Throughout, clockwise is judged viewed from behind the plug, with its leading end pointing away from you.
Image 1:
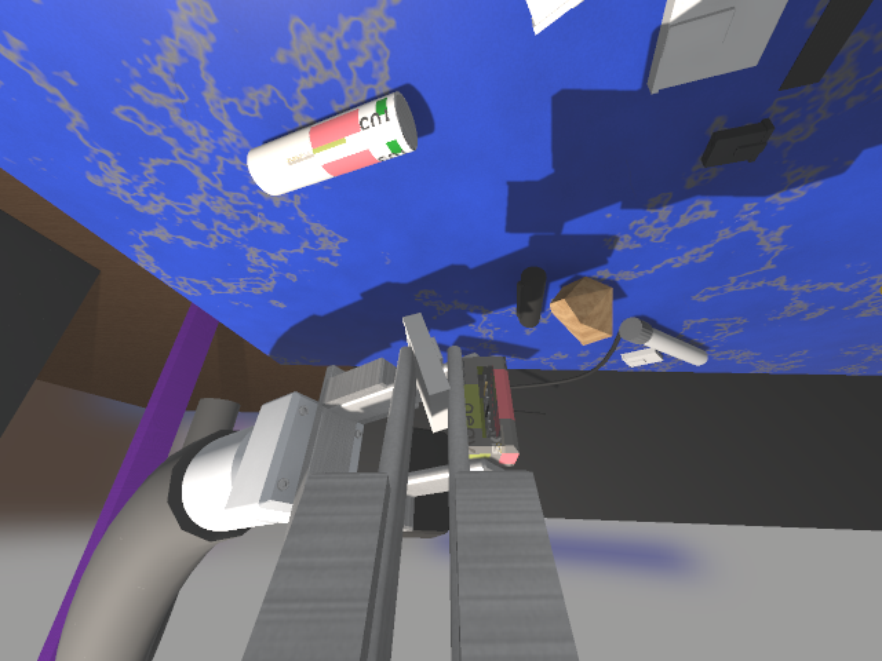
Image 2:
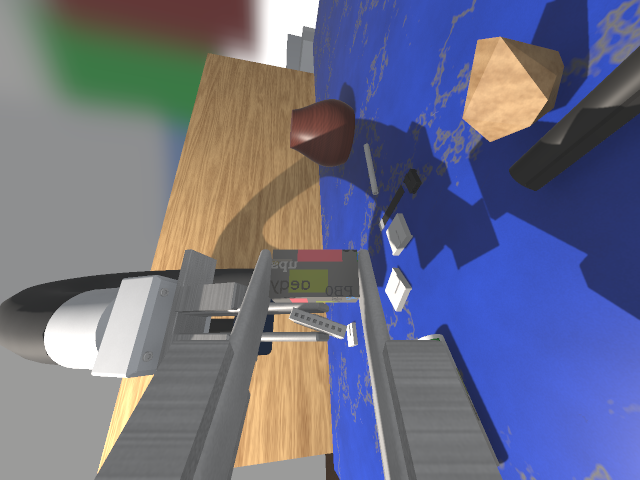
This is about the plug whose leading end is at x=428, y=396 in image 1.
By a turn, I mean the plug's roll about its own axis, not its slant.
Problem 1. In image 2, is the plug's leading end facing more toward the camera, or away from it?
Toward

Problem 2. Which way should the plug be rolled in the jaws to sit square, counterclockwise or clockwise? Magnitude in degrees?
Clockwise, 19 degrees
